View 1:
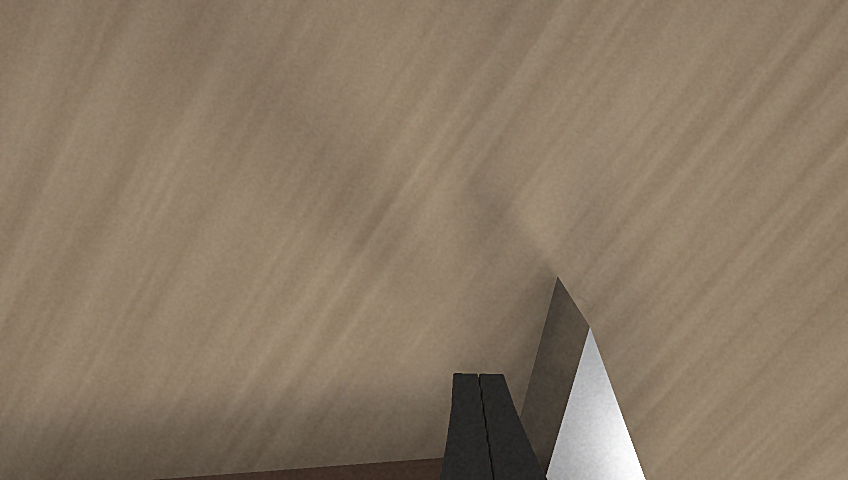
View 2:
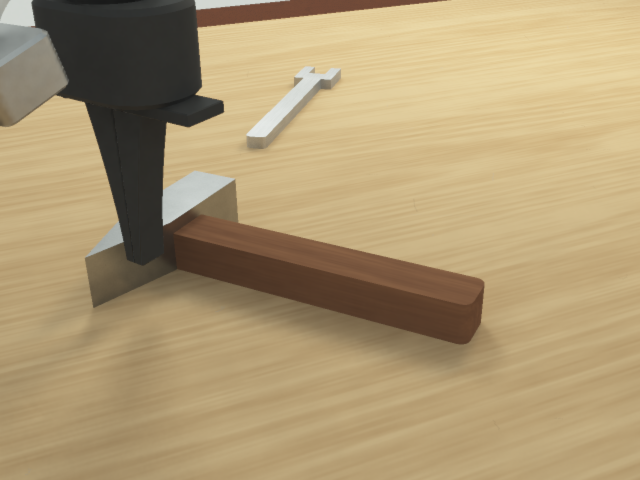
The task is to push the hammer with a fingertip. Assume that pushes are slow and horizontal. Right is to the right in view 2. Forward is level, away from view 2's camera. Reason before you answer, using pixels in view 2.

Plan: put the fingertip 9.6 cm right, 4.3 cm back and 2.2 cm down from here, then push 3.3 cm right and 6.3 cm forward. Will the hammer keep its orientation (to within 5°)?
Center of mass: (183, 231)
Path: (332, 339) to (389, 272)
Looking along the push, its line passes 12.1 cm right of the center of mass.
Pushing on the right turns it counterclockwise.
Answer: No.
